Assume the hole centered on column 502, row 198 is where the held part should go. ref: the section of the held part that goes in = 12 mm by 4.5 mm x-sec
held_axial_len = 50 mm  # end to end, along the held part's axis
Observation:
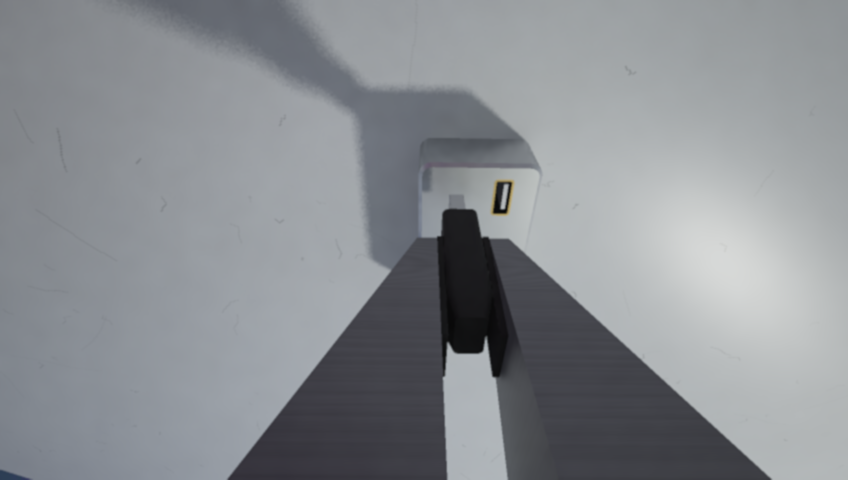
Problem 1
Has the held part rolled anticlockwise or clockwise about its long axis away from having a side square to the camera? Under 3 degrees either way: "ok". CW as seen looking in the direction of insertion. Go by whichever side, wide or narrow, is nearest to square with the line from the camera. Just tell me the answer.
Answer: Clockwise

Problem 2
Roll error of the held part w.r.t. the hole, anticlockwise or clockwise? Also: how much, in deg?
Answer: 0 degrees

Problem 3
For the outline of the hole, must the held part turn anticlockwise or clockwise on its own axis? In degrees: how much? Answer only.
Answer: 0 degrees

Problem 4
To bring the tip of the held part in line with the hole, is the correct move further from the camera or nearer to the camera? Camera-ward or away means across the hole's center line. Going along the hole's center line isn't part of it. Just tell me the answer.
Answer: Further

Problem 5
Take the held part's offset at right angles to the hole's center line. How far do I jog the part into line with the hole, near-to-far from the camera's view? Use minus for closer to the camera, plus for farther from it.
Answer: +4.5 mm

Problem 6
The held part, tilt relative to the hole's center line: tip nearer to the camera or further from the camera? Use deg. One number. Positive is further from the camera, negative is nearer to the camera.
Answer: 0

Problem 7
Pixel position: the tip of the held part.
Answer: (455, 210)

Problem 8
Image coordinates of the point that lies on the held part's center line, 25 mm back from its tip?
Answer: (461, 261)

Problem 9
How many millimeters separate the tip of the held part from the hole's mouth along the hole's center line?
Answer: 8.7 mm

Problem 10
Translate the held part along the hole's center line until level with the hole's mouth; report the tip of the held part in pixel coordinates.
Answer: (454, 196)
